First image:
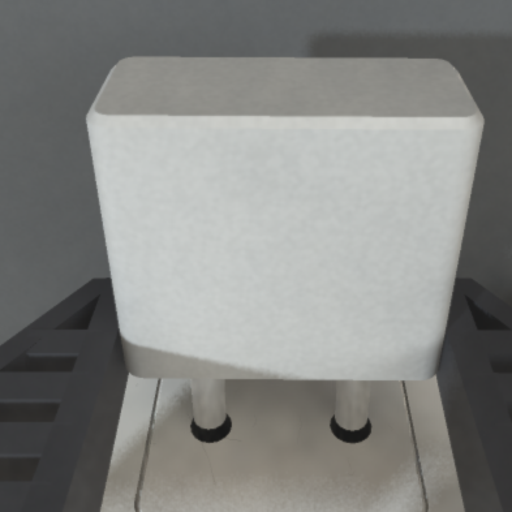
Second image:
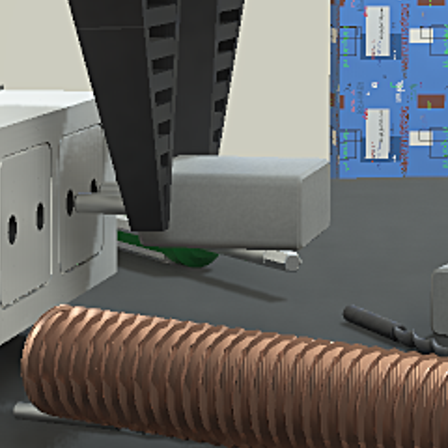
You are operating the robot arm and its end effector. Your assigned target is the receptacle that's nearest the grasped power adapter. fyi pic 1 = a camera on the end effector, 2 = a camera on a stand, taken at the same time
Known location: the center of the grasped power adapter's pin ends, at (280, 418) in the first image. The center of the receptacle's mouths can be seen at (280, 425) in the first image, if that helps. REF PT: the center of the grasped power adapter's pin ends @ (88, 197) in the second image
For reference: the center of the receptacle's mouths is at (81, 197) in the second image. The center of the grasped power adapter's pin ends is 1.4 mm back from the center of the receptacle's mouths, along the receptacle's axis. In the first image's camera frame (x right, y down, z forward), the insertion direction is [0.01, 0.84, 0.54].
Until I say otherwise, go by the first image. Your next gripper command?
It's lined up and straight, so push it straight in.
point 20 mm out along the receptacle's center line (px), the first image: (280, 316)
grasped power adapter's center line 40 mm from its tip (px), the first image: (283, 163)
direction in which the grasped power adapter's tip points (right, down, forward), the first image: [0.00, 0.84, 0.53]
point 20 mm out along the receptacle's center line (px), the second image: (174, 199)
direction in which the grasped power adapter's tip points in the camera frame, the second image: [-0.98, -0.01, 0.21]
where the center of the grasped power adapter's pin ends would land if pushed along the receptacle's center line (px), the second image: (82, 197)
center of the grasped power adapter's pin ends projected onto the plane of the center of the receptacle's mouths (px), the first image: (280, 425)
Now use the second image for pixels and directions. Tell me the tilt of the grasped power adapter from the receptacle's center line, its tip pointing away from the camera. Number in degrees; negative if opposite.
1
